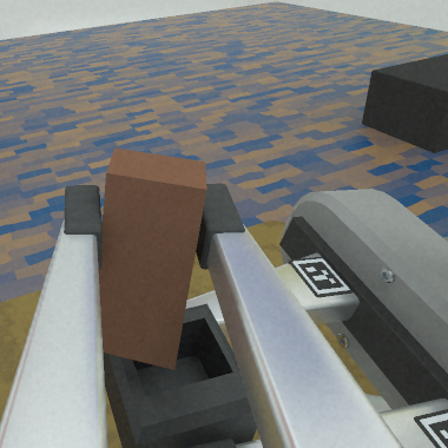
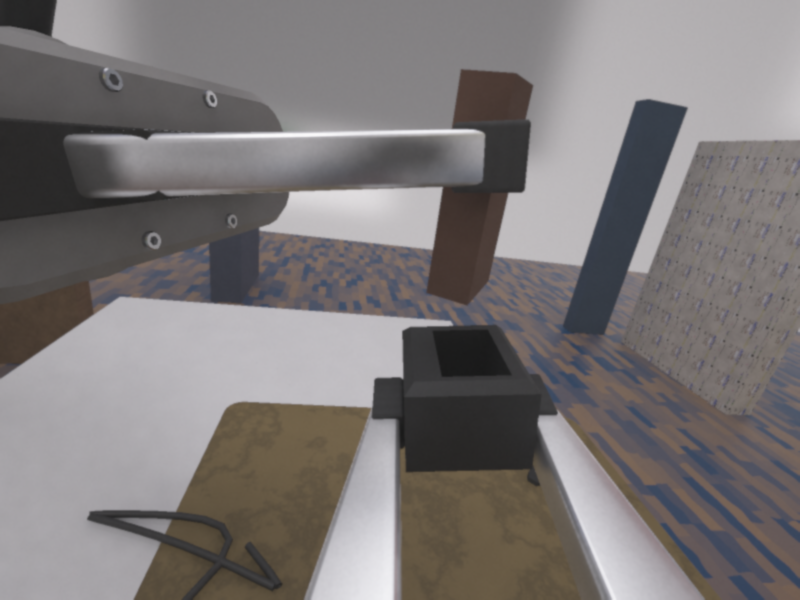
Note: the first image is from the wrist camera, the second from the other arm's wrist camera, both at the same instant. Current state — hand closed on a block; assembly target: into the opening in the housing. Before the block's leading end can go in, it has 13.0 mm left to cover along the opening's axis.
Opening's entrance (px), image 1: (177, 354)
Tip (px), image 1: (135, 340)
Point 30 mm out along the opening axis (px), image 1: (188, 284)
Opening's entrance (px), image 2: (467, 350)
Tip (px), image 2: (459, 286)
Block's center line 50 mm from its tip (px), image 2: (498, 85)
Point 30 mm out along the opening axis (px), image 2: (472, 236)
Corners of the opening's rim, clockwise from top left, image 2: (432, 330), (487, 329), (512, 375), (441, 377)
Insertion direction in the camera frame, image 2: [0.02, 0.94, 0.35]
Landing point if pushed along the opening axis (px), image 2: (457, 329)
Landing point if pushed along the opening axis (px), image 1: (132, 368)

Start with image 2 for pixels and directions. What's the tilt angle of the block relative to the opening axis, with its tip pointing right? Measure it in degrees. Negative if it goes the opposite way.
-8

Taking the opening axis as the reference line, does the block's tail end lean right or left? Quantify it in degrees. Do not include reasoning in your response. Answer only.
Right, 8 degrees

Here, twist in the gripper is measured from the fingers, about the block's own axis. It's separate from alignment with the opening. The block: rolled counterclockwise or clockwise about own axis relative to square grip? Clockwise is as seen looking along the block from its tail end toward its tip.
Clockwise

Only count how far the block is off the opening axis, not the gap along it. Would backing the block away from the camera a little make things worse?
Yes

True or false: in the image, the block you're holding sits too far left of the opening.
True

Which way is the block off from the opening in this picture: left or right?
left

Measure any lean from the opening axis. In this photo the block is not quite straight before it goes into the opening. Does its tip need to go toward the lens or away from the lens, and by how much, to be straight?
Toward the lens, 4°

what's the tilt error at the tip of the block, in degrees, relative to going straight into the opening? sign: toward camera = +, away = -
-4°

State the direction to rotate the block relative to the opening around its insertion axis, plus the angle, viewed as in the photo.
counterclockwise, 27°
